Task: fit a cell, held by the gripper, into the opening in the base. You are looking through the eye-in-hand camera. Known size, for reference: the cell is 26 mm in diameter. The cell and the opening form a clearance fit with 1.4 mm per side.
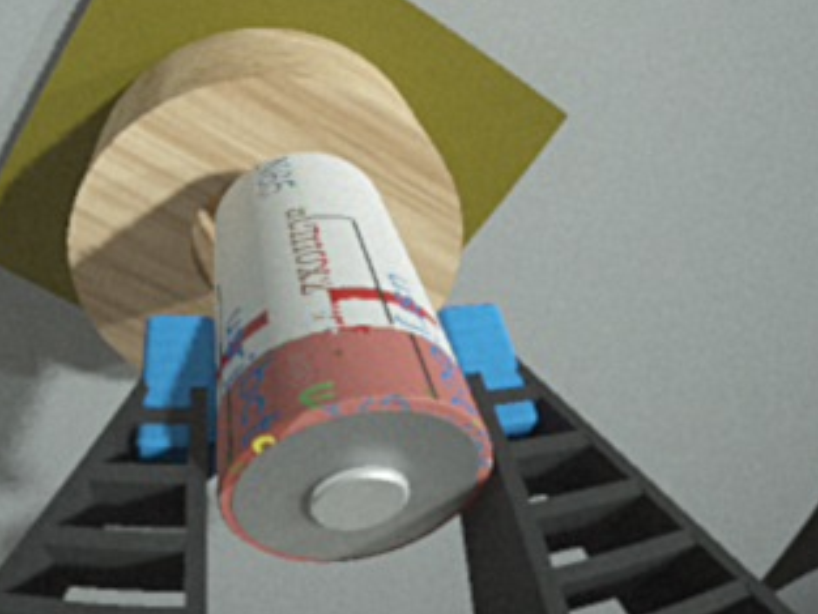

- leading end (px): (299, 228)
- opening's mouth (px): (274, 245)
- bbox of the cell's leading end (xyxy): [214, 151, 382, 297]
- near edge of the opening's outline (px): (262, 172)
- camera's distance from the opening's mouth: 11.8 cm
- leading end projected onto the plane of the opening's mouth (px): (293, 196)
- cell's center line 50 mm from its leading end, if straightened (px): (346, 504)
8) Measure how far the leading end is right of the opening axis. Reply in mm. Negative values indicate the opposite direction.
4.4
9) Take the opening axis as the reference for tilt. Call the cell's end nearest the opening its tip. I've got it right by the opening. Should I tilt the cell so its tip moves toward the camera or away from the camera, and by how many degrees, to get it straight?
Tip toward the camera, 1.6°
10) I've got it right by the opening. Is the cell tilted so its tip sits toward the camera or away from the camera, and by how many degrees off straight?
Tip away from the camera, 1.6°
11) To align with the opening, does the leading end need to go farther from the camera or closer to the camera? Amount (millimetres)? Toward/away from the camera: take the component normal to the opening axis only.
farther, 9.0 mm
